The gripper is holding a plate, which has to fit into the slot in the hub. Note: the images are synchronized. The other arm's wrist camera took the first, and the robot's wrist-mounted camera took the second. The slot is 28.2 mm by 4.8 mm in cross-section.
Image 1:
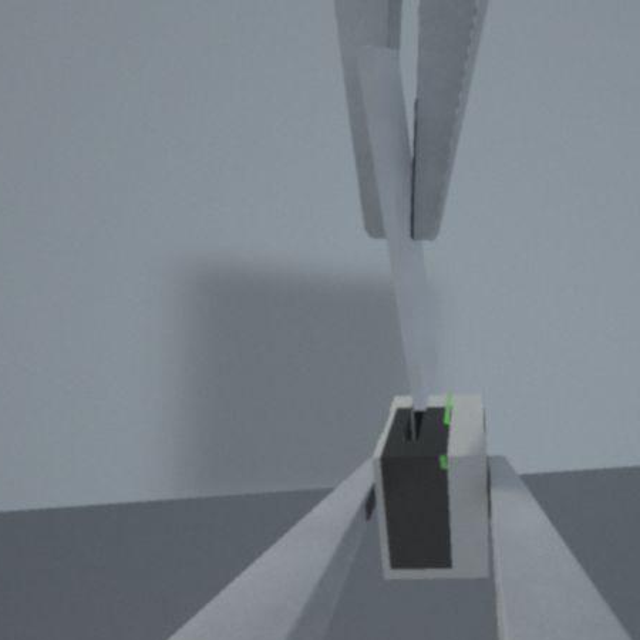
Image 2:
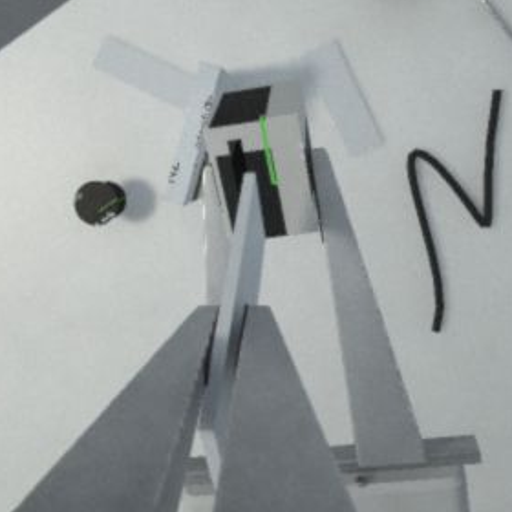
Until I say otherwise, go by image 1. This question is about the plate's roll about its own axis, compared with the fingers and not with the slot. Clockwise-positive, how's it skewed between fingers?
-5°
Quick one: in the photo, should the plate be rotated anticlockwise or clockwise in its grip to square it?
It should be rotated clockwise in its grip.
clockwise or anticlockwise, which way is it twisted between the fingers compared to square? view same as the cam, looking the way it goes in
anticlockwise
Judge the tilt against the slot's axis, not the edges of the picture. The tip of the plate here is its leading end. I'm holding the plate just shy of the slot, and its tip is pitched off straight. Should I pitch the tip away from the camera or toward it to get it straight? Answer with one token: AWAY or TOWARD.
TOWARD
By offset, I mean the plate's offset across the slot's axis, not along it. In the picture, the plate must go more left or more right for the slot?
More left
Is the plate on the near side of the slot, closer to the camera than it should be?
Yes
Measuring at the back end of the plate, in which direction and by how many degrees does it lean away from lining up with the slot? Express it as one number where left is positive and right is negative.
+4°
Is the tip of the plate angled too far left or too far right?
Too far right
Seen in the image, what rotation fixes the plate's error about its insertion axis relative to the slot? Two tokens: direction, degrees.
anticlockwise 4
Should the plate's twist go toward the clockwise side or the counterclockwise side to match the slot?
counterclockwise
